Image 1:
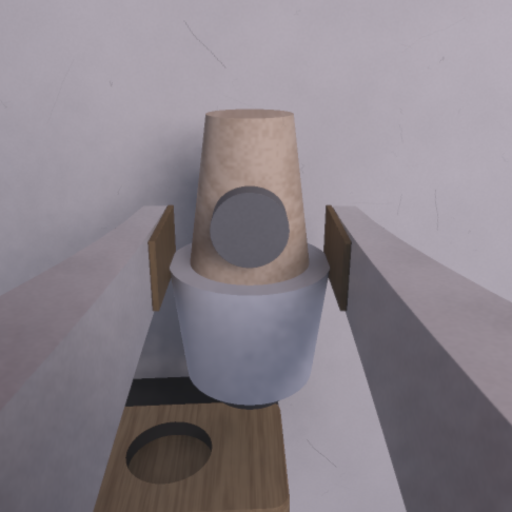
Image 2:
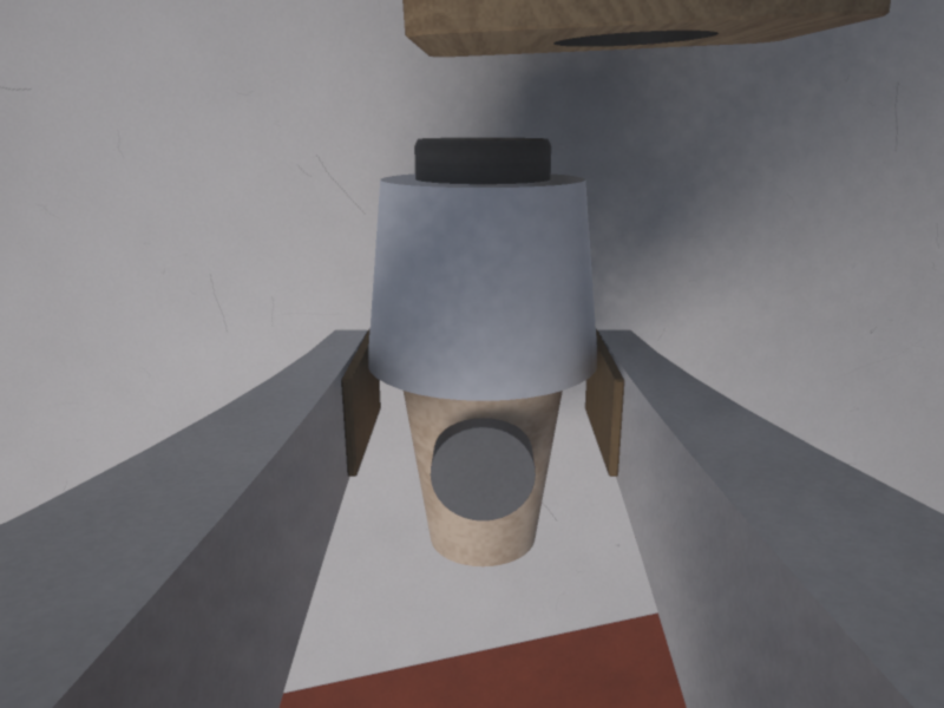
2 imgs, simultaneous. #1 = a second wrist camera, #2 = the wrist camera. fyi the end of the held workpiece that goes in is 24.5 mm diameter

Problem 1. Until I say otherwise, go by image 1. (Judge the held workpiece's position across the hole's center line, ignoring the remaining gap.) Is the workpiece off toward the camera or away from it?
away

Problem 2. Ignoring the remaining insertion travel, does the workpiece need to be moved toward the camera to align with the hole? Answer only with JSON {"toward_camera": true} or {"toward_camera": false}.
{"toward_camera": true}

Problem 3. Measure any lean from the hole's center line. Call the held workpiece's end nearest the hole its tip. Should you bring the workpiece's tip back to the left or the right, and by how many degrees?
The right, 2°

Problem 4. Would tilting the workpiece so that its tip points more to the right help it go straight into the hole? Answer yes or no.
yes

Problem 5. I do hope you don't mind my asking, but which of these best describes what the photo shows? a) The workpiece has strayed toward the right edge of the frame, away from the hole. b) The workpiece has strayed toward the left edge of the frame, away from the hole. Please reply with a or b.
a
